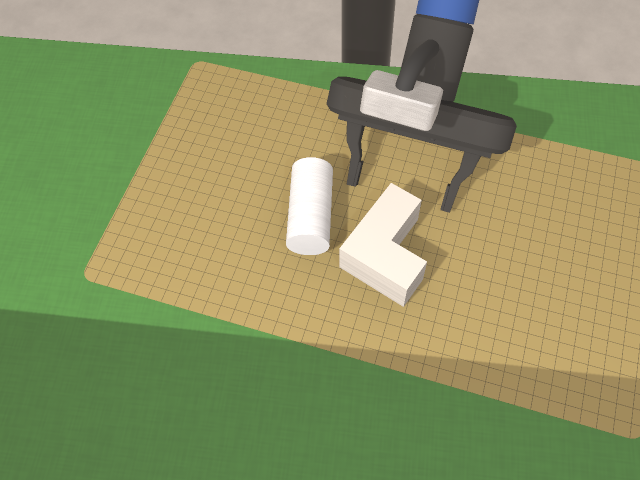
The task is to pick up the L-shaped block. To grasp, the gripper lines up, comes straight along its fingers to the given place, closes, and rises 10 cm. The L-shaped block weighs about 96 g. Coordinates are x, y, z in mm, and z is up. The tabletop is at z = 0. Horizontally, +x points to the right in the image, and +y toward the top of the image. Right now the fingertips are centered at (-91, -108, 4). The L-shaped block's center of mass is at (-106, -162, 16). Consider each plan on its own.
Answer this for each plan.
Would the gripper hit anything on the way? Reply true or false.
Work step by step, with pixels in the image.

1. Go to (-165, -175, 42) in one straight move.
Path of the gripper's tip: (398, 197) to (312, 245)
Height above the table: 4 mm to 42 mm
After 19 mm, a finger hits the rod at (331, 191).
Answer: true

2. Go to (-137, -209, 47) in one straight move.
Path of the gripper's tip: (398, 197) to (348, 282)
Height above the table: 4 mm to 47 mm
After 37 mm, a finger hits the rod at (330, 207).
Answer: true
